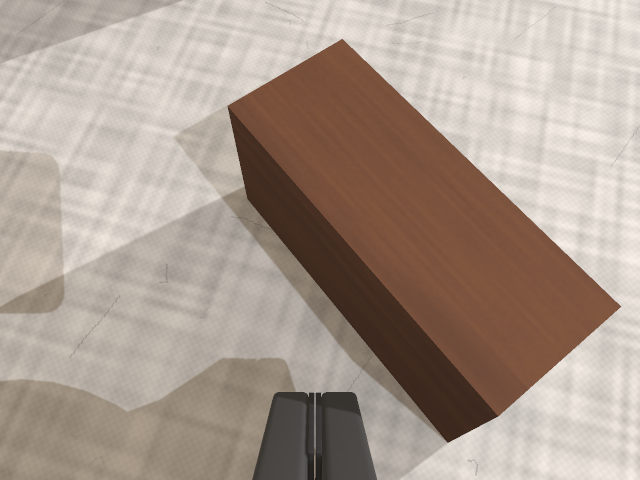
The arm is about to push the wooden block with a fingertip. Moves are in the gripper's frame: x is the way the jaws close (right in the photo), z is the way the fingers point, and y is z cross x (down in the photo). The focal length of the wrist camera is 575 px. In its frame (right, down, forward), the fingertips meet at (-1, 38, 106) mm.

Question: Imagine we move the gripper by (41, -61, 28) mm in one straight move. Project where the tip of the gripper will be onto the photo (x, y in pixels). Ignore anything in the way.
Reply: (521, 100)

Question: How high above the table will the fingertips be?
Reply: 39 mm

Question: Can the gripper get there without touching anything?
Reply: No.
